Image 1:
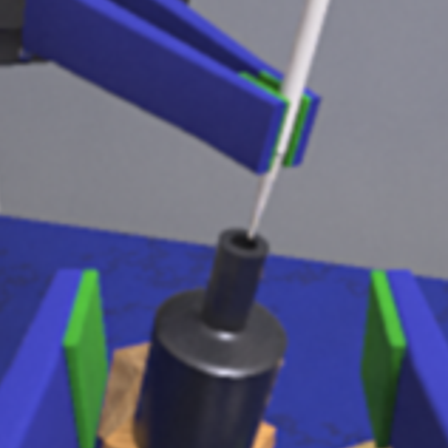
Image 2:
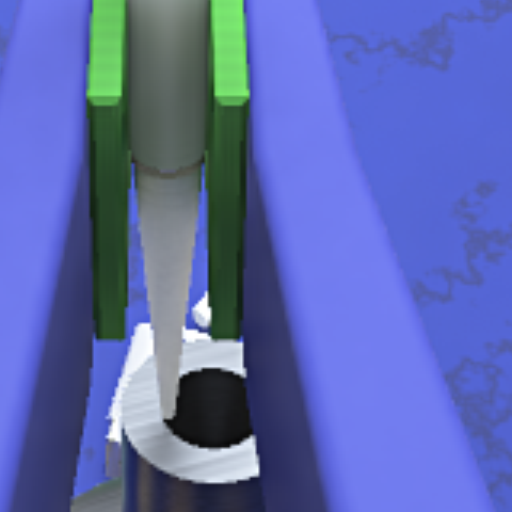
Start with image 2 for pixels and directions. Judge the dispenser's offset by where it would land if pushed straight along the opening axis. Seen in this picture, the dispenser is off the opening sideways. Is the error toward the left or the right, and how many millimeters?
Toward the left, 3.8 mm
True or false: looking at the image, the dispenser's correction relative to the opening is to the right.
True
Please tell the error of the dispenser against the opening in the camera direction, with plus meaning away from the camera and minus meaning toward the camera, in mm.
-1.5 mm
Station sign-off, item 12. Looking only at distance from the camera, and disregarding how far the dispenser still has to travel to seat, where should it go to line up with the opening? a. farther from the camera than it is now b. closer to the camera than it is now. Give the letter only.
a
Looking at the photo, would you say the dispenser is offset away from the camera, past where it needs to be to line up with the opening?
No
